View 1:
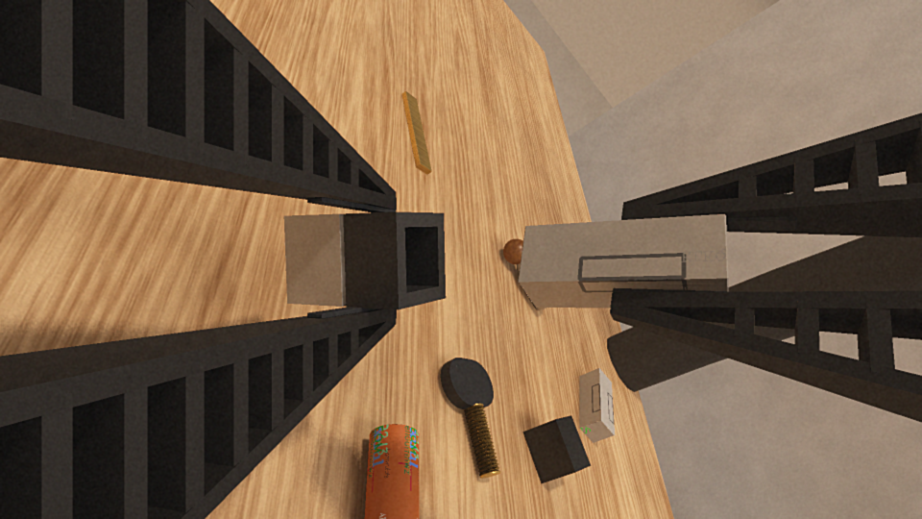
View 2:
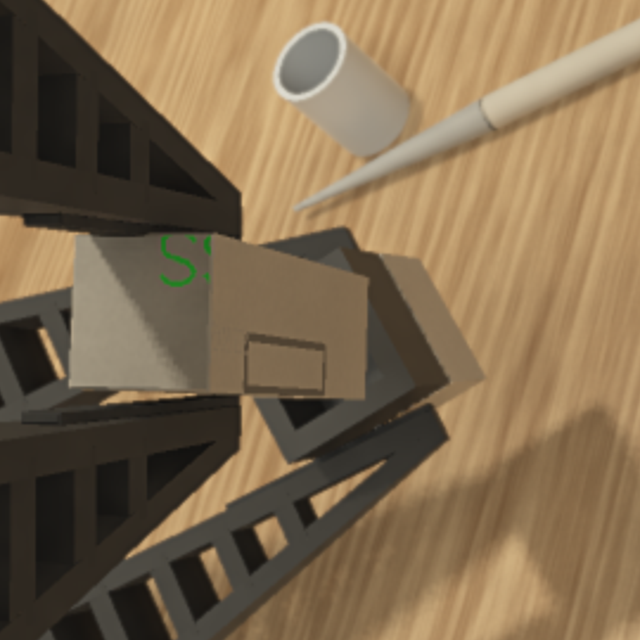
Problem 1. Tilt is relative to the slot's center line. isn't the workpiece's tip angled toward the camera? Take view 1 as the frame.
yes

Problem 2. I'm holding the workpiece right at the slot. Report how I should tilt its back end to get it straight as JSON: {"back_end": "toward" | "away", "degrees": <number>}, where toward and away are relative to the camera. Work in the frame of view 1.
{"back_end": "toward", "degrees": 3}

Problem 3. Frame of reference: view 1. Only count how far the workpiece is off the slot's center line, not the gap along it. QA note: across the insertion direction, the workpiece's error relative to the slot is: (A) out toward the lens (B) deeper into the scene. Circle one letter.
B

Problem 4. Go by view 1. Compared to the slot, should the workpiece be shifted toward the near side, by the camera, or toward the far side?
Toward the near side, 10.9 mm.

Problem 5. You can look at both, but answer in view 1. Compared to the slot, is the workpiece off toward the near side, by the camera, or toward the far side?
Toward the far side, 10.9 mm.

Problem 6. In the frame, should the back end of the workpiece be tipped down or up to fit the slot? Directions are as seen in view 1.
down

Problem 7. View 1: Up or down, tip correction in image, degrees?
Up 2°

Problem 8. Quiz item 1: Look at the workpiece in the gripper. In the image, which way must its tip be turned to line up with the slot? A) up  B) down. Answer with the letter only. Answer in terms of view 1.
A

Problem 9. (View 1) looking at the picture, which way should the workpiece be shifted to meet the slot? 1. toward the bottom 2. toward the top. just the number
2

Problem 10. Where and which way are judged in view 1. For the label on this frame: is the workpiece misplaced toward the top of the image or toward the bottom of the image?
Bottom
